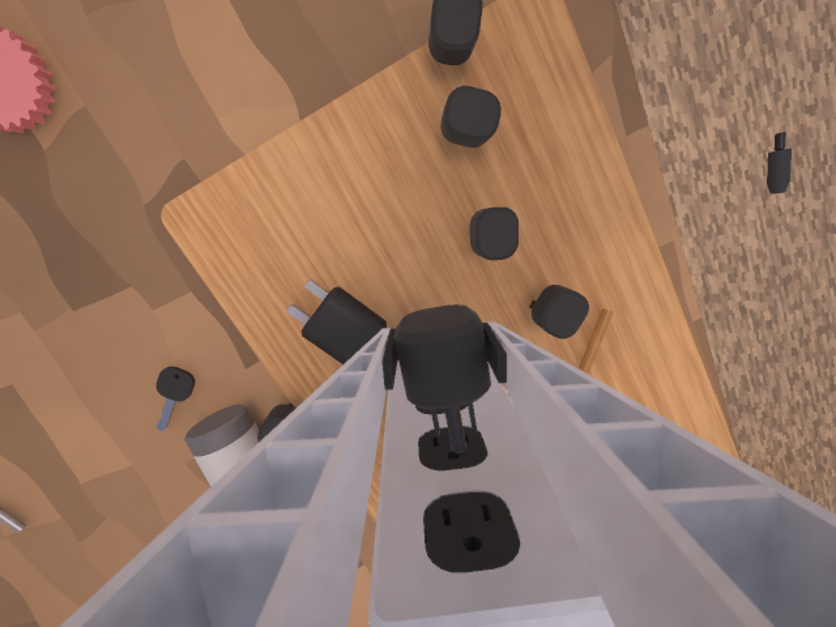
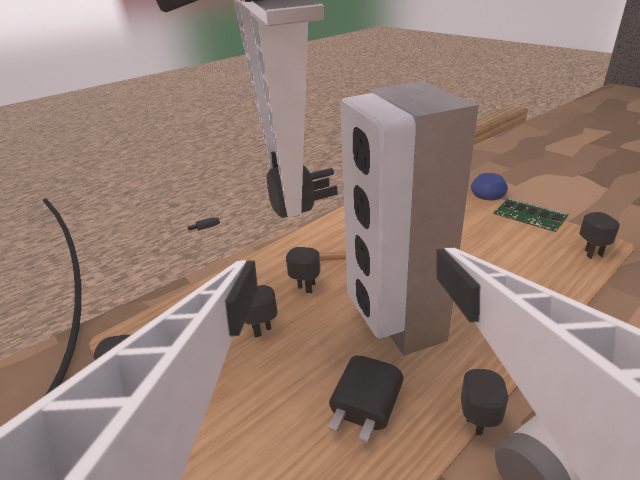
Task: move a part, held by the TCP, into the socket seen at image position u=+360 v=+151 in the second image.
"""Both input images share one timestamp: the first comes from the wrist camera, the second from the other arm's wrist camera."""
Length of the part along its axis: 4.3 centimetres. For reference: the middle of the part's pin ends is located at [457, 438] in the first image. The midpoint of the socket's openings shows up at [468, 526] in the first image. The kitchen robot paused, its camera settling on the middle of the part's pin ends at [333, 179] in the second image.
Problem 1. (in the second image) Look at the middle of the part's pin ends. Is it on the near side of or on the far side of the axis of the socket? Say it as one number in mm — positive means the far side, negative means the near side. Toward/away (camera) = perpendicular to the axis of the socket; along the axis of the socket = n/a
7.4
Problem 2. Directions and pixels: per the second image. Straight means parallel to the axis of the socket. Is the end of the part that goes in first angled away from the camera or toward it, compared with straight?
away
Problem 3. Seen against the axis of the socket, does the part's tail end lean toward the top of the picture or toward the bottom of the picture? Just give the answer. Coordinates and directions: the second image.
Down
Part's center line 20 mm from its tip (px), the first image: [447, 384]
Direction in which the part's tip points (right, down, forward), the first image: [0.18, 0.95, 0.24]
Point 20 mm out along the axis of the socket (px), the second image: [332, 157]
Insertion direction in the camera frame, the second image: [0.94, -0.24, 0.26]
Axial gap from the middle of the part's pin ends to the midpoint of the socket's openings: 20.3 mm
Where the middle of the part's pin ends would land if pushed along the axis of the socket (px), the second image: [360, 173]
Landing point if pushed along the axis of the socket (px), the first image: [462, 490]
